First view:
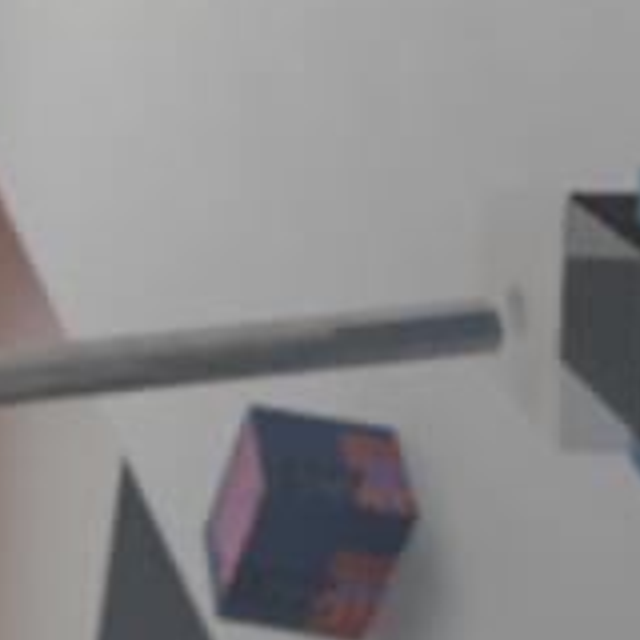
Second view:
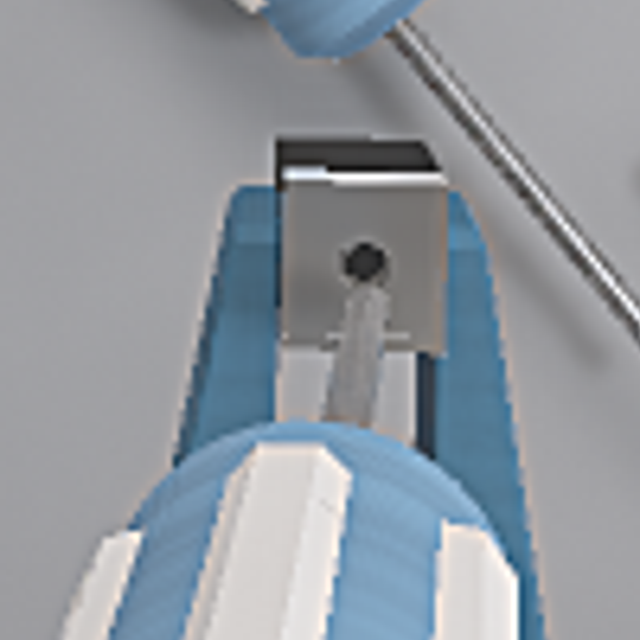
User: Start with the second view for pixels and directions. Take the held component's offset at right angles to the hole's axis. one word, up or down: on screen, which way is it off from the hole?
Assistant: down
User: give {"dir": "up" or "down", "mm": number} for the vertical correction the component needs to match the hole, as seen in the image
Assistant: {"dir": "up", "mm": 2.3}
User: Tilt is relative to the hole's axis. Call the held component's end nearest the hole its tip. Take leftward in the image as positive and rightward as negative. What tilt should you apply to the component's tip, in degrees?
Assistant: 6°
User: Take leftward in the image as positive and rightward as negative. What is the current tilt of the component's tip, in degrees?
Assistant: -6°
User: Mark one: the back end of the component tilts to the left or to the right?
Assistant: left
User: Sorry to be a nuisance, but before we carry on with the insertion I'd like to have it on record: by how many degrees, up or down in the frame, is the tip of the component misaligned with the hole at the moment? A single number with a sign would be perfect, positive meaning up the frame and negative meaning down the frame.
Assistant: +6°
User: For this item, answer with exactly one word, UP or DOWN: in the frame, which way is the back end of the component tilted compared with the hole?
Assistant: DOWN
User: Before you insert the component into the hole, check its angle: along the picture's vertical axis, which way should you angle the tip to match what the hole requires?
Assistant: Down
